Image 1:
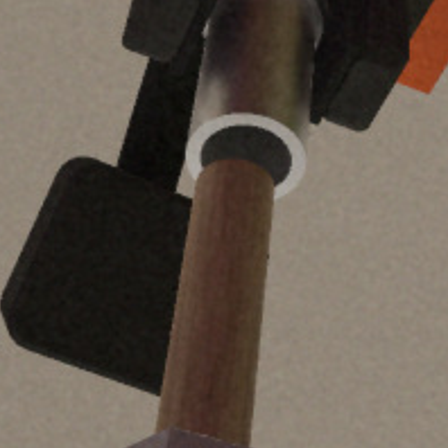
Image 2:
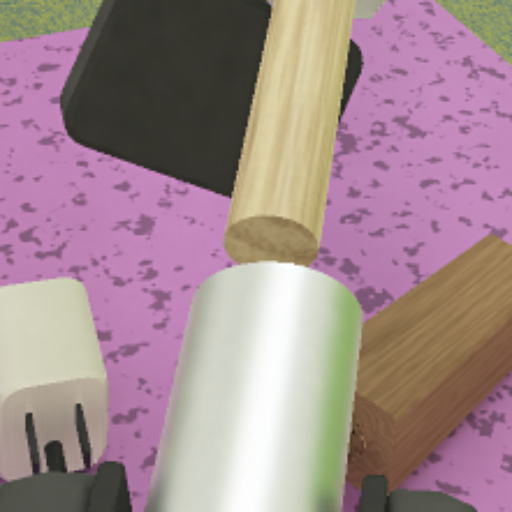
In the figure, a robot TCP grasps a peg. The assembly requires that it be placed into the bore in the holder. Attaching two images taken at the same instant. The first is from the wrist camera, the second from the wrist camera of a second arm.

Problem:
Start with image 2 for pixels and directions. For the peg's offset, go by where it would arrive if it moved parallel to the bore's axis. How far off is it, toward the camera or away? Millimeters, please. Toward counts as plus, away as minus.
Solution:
-4.5 mm

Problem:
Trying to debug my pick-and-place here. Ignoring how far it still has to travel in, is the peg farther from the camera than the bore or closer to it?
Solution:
Farther

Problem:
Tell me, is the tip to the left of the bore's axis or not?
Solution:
Yes

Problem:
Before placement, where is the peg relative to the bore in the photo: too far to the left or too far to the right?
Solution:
It's too far to the left.
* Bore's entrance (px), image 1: (246, 159)
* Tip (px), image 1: (235, 188)
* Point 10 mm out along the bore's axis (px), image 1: (238, 218)
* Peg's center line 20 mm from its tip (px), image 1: (217, 324)
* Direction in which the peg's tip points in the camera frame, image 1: [-0.02, -0.64, 0.76]
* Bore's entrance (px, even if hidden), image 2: (277, 314)
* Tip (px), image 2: (271, 245)
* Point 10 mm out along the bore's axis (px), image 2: (293, 219)
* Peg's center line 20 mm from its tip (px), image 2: (299, 87)
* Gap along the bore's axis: 10.3 mm
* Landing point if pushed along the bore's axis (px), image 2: (253, 343)
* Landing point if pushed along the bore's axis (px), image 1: (243, 128)
